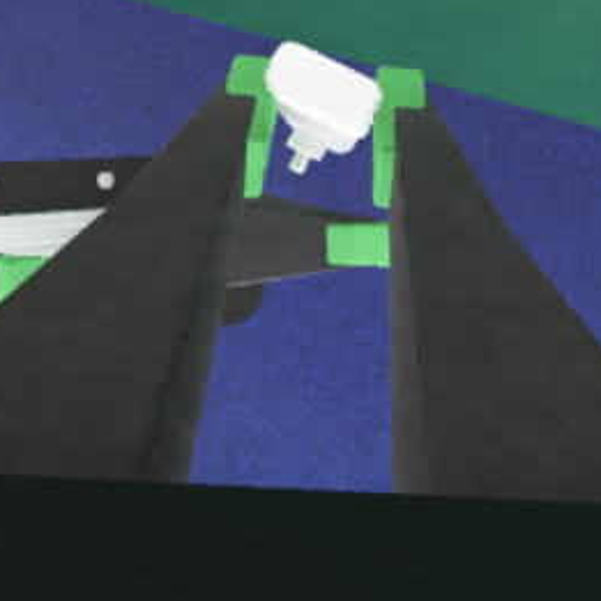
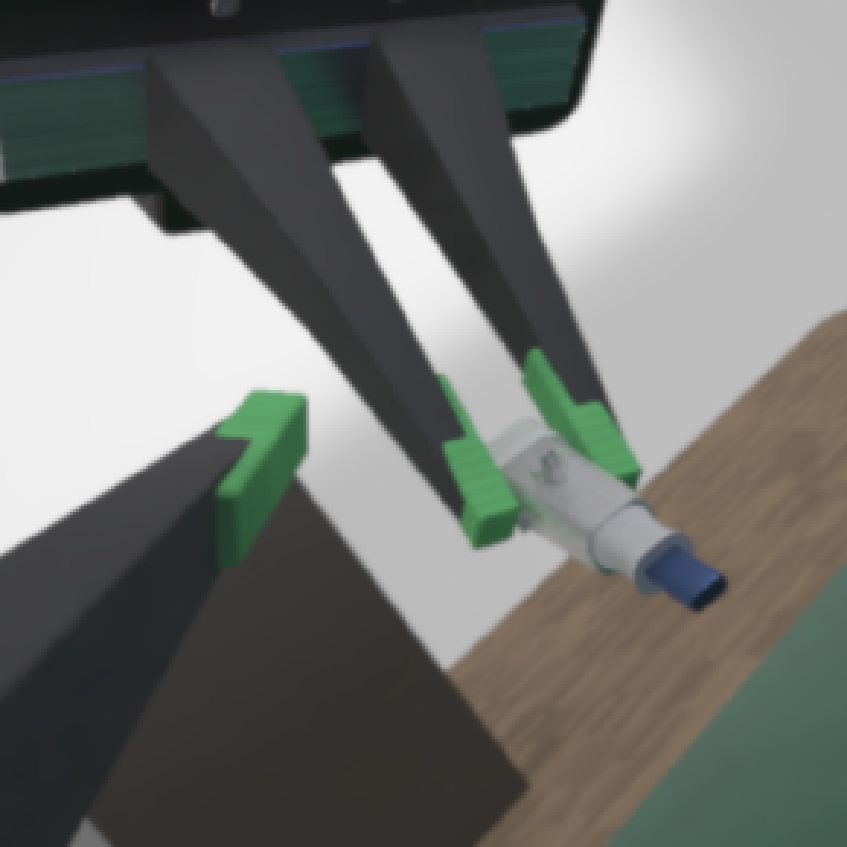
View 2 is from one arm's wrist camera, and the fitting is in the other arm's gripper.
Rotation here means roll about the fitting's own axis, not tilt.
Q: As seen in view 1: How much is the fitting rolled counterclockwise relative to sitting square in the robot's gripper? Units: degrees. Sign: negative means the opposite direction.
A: -22
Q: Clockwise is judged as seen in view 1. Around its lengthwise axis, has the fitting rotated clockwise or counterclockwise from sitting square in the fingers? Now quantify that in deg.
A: Clockwise, 22 degrees
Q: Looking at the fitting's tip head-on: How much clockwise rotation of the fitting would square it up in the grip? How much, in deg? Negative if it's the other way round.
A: 22
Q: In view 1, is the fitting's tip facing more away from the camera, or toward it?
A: Away
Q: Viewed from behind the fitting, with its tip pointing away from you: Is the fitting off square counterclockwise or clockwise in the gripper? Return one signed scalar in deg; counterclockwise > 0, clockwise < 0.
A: -22
